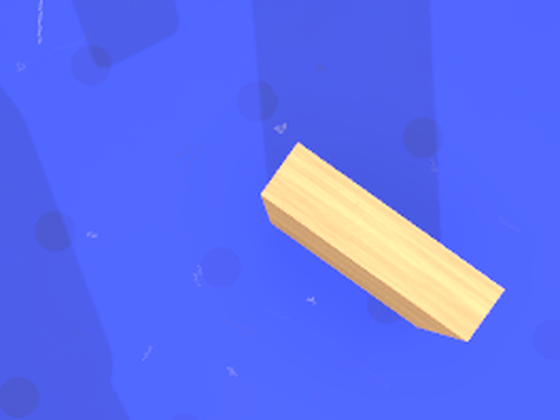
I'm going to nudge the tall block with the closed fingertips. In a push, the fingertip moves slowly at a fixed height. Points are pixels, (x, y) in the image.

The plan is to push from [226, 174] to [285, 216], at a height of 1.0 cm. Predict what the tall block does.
It slides along with almost no turn.
